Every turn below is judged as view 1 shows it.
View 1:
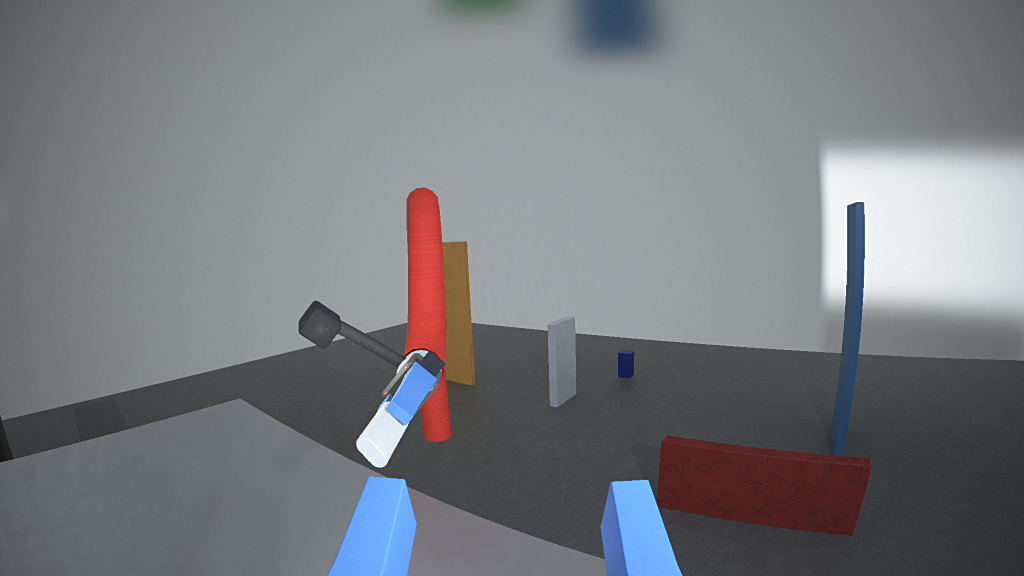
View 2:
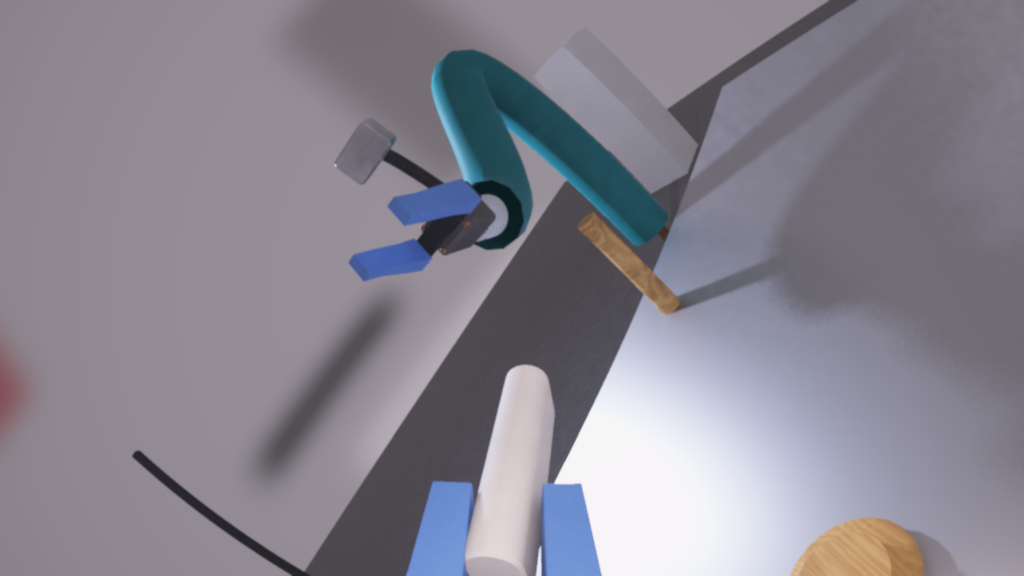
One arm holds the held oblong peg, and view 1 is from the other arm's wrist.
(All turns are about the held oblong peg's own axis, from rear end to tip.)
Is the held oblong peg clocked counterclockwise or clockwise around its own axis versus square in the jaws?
clockwise

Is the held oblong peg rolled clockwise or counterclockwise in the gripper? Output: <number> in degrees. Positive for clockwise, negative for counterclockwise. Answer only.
11
